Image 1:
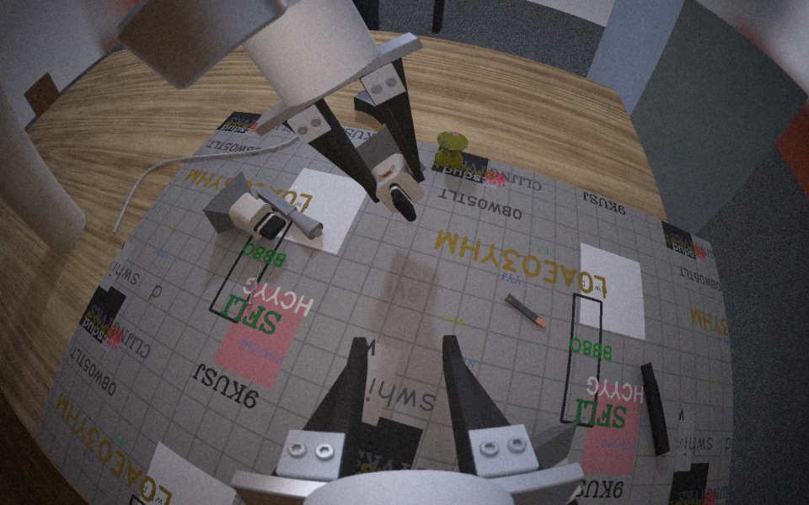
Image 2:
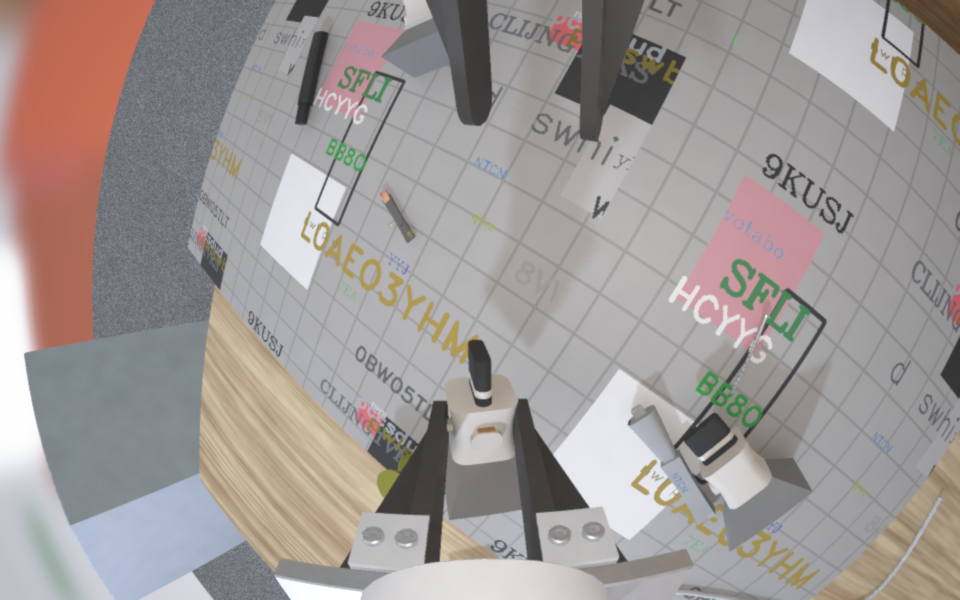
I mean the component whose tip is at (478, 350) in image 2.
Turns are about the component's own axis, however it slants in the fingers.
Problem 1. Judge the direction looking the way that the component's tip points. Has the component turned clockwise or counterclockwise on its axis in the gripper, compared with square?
clockwise
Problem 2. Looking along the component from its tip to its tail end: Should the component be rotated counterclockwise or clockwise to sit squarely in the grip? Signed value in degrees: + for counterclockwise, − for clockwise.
-9
